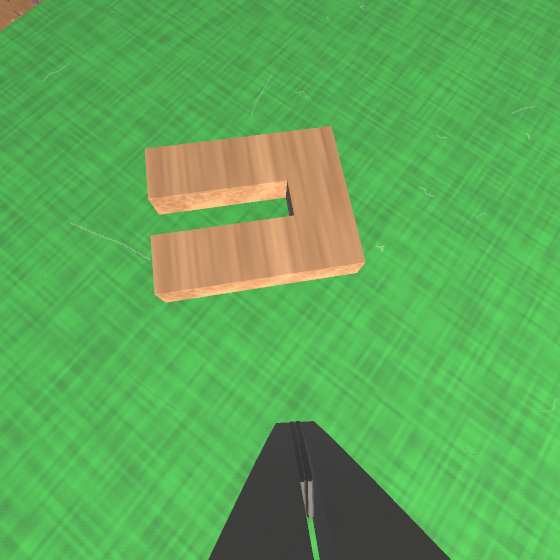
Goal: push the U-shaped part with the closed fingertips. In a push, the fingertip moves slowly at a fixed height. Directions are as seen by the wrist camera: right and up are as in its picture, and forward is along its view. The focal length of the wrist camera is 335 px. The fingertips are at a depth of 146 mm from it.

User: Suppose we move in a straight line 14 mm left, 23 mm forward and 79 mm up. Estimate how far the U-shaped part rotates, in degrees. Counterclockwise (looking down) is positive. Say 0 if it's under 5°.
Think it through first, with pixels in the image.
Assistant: The push goes from [295, 434] to [265, 257].
In the image, it goes mostly up.
The center of mass is at [257, 210].
The push's line passes through the center of mass.
Pushing up, through the center of mass, slides it with almost no turn.
Answer: 0

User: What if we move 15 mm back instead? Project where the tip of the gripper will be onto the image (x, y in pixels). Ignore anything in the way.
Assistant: [296, 452]

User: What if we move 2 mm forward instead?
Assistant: [294, 432]

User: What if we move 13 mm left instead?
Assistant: [265, 434]

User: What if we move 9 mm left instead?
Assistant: [274, 434]

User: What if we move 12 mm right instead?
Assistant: [322, 434]
